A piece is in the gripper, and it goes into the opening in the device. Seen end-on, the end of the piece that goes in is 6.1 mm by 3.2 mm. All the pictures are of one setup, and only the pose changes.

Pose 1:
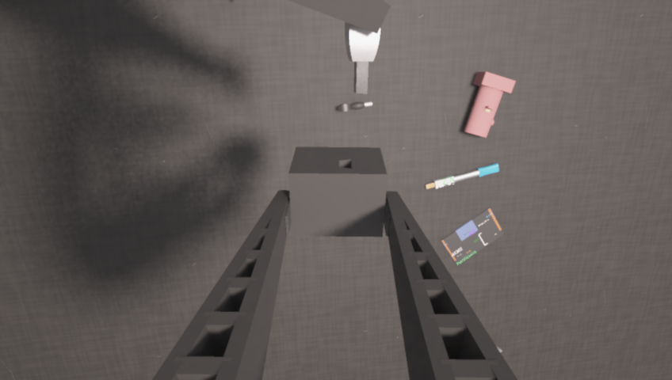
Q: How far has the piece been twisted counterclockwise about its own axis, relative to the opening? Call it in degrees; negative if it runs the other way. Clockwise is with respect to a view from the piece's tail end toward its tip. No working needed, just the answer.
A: 8
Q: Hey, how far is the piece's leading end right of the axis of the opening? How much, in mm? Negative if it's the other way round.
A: 4
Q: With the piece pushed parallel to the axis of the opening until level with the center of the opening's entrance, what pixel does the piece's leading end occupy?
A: (357, 164)
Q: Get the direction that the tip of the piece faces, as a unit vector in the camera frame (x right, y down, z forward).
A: [-0.01, 0.94, 0.35]

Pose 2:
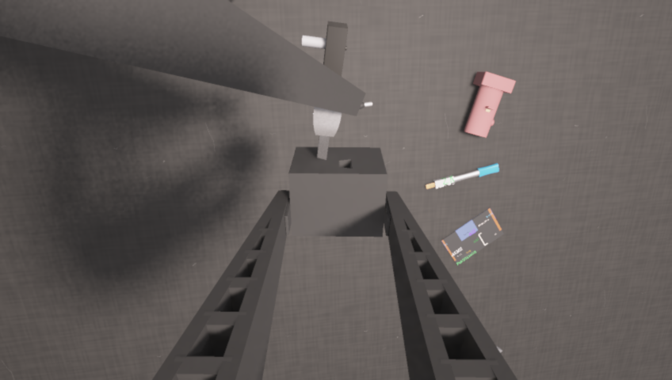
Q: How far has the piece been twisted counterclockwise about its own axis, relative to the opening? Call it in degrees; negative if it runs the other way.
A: 2
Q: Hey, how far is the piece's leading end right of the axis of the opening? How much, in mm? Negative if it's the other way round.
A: -8
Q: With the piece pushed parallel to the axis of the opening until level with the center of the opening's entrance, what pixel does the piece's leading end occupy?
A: (321, 157)
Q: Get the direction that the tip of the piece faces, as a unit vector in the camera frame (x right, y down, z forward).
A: [-0.13, 0.82, 0.56]

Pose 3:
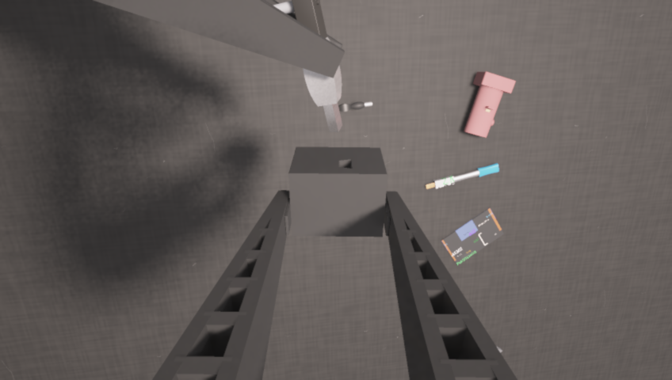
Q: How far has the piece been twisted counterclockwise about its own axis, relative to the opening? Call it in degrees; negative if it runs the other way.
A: -13
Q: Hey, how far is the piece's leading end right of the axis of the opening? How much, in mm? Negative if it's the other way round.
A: -3
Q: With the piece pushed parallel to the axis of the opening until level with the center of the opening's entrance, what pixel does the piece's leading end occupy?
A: (335, 163)
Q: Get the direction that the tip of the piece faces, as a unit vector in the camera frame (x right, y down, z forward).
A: [0.22, 0.86, 0.47]

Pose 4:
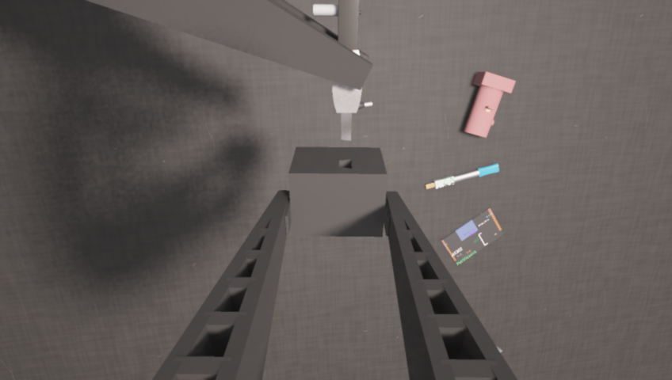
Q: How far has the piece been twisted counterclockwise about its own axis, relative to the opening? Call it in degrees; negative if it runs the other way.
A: 0
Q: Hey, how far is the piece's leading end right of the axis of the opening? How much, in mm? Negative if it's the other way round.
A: 0
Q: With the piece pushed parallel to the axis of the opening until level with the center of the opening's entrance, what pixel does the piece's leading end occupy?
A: (345, 163)
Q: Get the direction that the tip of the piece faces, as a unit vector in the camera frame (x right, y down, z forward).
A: [-0.01, 0.88, 0.47]

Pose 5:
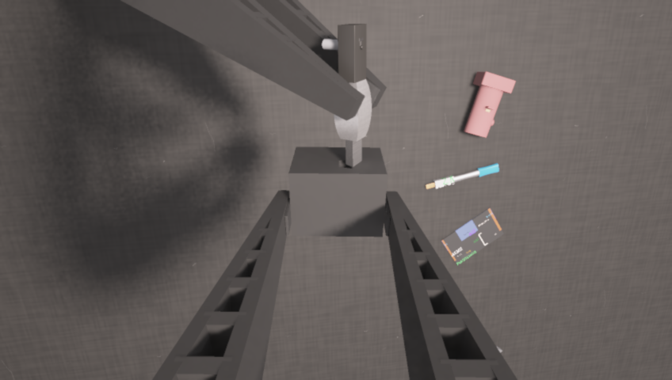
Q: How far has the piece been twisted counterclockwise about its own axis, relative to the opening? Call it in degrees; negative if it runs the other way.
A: -31
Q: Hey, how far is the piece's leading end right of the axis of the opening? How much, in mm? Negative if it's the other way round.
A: 3
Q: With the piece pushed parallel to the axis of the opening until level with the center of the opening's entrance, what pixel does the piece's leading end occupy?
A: (353, 163)
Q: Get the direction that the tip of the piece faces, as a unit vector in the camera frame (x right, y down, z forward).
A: [0.03, 0.89, 0.45]

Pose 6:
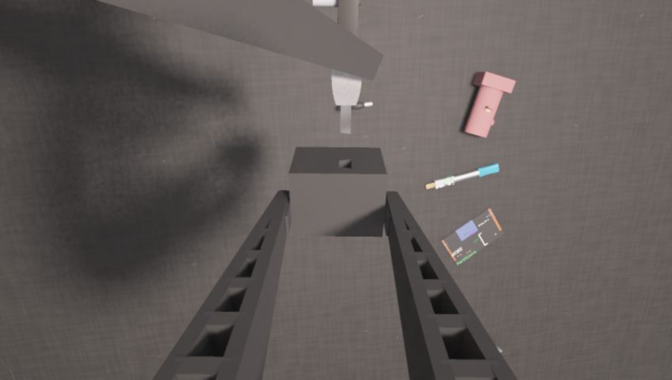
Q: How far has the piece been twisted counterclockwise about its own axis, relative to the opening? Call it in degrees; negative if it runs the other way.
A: 0
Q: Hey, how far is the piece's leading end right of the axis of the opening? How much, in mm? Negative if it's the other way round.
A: 0
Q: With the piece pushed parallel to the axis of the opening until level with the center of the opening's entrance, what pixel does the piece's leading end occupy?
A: (344, 163)
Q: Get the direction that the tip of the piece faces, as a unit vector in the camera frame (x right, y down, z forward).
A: [-0.01, 0.88, 0.47]

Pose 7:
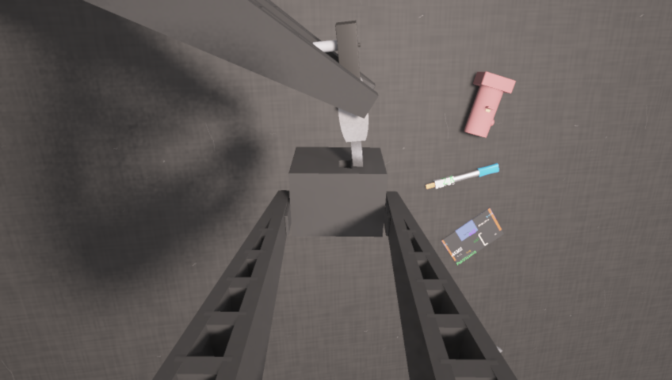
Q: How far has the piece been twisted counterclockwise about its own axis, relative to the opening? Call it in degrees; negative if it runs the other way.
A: -2
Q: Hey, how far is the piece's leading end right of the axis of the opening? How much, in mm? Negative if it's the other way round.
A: 4
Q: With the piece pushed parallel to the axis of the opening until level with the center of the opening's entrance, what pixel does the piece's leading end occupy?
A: (357, 166)
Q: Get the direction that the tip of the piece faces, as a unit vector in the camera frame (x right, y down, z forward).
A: [0.11, 0.86, 0.49]

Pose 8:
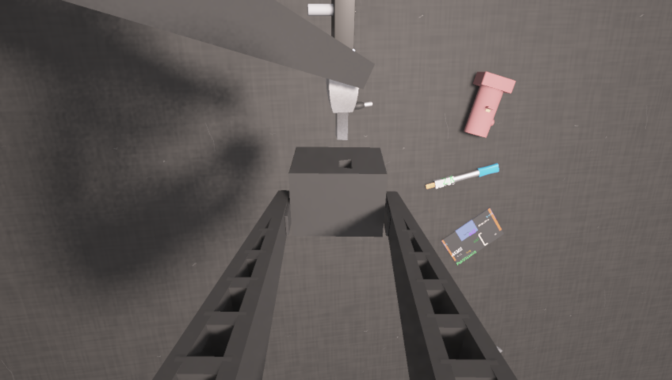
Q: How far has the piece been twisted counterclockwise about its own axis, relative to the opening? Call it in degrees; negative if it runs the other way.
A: 8
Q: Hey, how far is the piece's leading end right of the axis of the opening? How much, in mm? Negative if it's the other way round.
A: -2
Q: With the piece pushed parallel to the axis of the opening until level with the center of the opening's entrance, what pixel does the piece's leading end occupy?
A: (340, 163)
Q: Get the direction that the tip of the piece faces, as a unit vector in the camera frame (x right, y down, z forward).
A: [-0.01, 0.88, 0.47]
